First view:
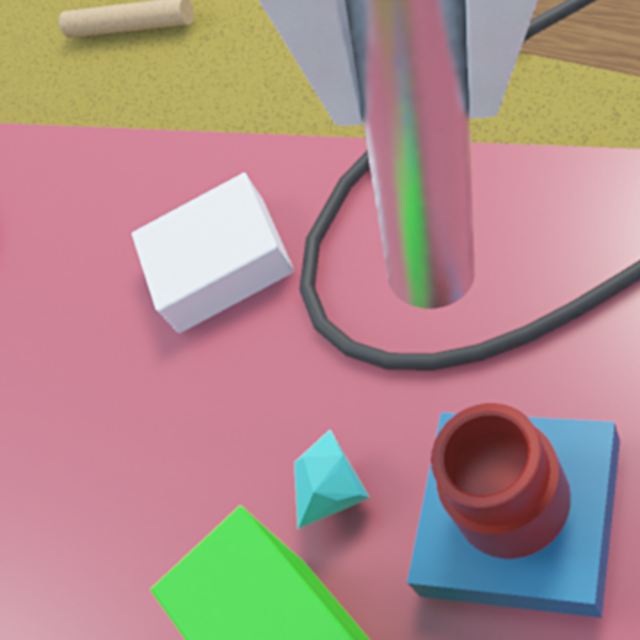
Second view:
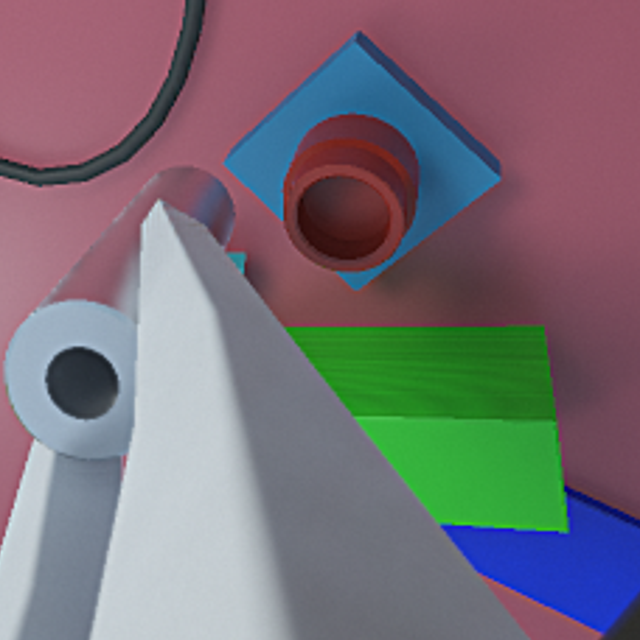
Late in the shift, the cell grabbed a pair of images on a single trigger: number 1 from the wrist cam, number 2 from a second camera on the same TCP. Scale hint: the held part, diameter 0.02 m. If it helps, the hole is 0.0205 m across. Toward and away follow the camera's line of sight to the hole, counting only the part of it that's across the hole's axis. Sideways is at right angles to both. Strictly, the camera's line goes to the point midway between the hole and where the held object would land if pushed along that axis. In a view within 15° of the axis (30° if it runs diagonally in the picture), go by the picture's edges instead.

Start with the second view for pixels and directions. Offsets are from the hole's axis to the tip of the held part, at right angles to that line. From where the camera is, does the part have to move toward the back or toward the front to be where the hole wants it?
back
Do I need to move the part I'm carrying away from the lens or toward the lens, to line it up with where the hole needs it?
I need to move it away from the lens.
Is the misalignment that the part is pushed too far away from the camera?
No
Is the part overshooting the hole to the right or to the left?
left
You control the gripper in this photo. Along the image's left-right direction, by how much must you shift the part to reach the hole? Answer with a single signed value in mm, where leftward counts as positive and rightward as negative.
-30 mm
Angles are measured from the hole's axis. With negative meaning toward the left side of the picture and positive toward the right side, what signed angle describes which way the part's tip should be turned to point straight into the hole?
+2°
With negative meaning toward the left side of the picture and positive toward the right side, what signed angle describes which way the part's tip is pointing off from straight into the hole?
-2°
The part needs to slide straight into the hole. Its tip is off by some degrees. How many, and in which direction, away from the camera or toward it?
13 degrees, away from the camera.
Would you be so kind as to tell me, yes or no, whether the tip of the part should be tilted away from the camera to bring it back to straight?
No
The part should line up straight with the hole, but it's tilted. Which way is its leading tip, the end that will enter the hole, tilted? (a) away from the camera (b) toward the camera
a
